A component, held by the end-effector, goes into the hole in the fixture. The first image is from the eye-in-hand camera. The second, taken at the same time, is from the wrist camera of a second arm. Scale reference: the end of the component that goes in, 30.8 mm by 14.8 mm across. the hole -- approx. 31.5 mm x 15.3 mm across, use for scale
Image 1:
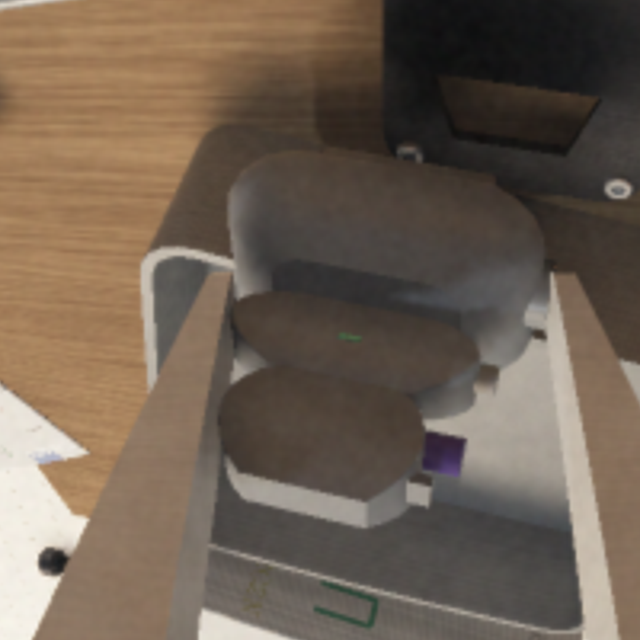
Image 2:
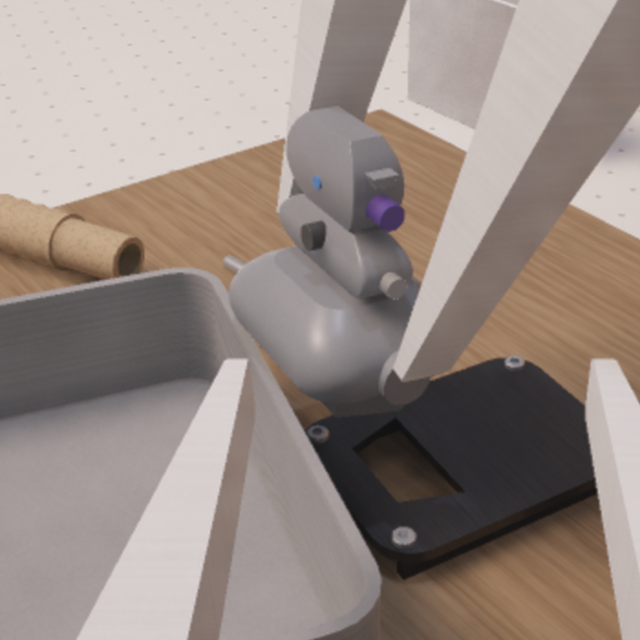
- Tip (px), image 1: [410, 189]
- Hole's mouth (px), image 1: [512, 117]
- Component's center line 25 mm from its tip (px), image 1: [375, 291]
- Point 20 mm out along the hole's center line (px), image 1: [496, 194]
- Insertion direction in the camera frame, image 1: [0.21, -0.72, 0.66]
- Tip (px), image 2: [341, 387]
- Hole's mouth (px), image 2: [402, 463]
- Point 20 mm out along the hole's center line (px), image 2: [404, 396]
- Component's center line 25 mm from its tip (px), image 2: [342, 295]
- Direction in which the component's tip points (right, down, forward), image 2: [-0.04, 0.86, 0.51]
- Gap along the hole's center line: 14.9 mm
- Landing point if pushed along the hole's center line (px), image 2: [342, 436]
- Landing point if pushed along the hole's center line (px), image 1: [426, 134]
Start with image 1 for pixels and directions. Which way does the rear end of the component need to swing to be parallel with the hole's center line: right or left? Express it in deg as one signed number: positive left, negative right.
-2
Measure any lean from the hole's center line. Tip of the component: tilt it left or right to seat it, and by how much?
Left by 2°
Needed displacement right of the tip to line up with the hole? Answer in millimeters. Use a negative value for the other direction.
14.8
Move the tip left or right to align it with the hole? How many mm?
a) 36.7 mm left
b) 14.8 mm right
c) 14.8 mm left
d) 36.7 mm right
b
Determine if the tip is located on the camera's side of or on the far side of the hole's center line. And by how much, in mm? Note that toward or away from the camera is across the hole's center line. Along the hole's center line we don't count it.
9.4 mm to the far side
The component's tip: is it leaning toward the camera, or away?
away
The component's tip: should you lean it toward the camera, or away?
toward
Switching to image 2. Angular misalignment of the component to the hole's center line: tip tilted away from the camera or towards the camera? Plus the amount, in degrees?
3° towards
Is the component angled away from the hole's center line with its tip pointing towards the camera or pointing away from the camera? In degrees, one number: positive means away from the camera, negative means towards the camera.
-3
